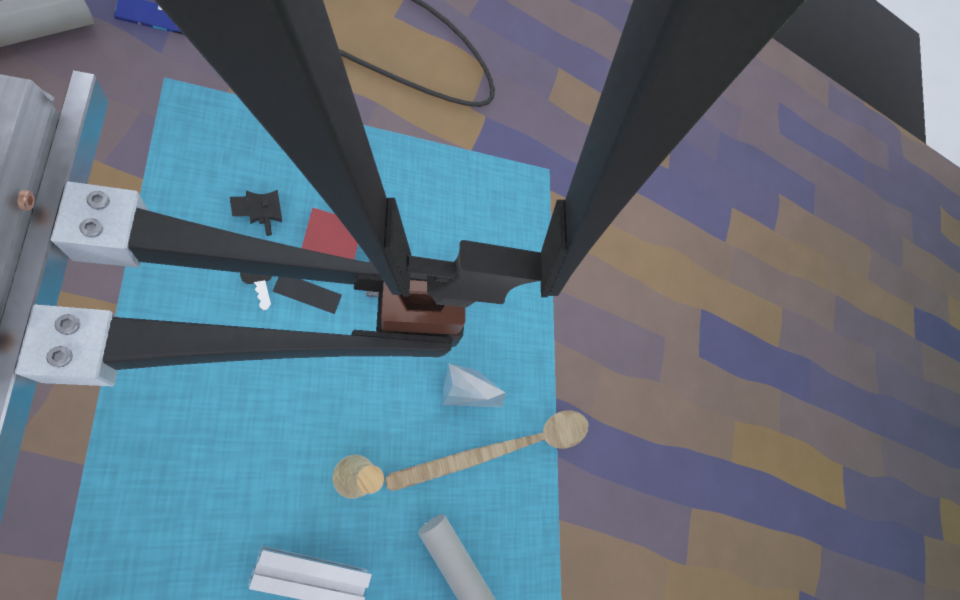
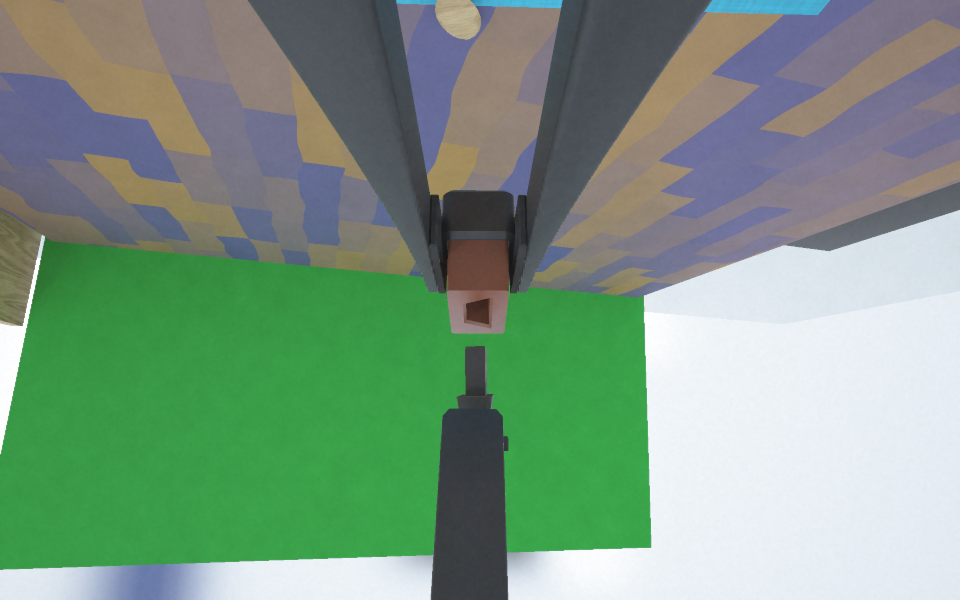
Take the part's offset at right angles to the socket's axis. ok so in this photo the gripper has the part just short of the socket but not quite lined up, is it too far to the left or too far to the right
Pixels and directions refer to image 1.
too far to the right

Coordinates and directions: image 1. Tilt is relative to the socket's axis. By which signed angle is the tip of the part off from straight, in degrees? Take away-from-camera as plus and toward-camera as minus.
-5°

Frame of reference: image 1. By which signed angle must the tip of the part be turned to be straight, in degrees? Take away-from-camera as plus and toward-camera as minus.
+5°

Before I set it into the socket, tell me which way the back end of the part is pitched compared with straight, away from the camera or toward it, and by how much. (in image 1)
Away from the camera by 5°

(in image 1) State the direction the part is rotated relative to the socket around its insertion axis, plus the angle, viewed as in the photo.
counterclockwise, 3°

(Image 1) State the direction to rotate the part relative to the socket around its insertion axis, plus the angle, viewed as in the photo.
clockwise, 3°

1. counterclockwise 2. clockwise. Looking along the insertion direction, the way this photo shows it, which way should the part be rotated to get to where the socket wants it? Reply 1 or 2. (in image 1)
2

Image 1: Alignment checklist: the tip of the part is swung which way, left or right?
left
